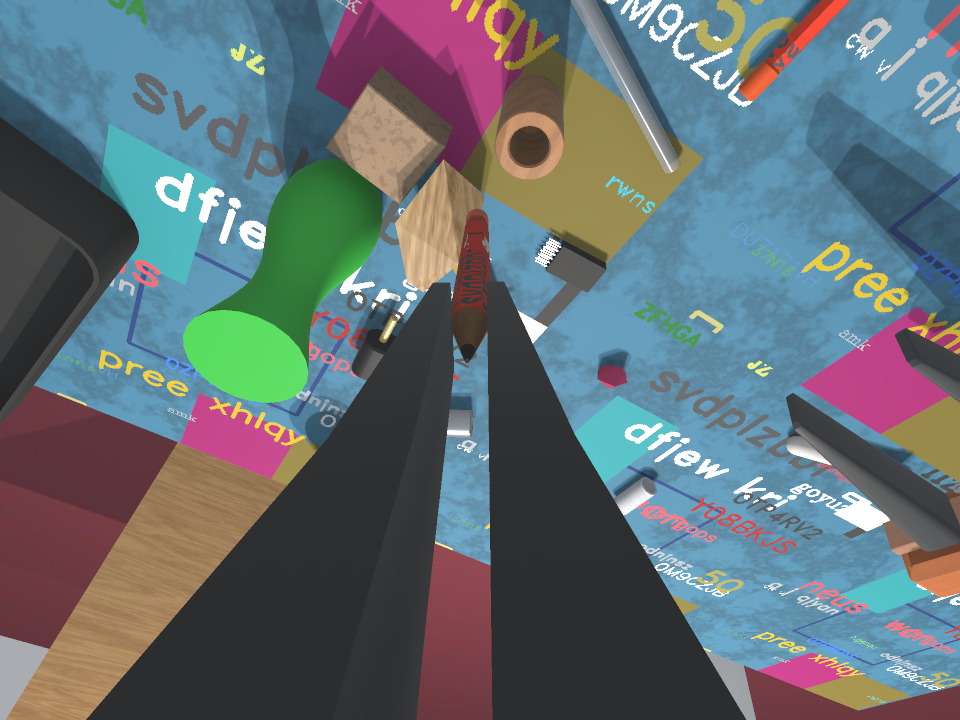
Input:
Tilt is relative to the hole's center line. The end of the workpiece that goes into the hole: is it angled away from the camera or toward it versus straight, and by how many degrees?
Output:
Away from the camera, 20.0°

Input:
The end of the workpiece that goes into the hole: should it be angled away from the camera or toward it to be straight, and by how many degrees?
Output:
Toward the camera, 20.0°

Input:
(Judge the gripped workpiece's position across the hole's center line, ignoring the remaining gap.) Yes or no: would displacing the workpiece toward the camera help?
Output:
Yes

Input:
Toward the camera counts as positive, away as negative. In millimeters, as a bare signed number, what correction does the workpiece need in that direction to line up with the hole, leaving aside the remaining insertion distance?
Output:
23.3

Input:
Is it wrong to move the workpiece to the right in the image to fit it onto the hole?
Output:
No

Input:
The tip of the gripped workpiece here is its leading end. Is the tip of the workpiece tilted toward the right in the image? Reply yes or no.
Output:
no

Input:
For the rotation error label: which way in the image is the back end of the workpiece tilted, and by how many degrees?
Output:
Right, 2.6°

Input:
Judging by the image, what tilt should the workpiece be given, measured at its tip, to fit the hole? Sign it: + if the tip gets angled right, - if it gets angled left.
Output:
2.6°
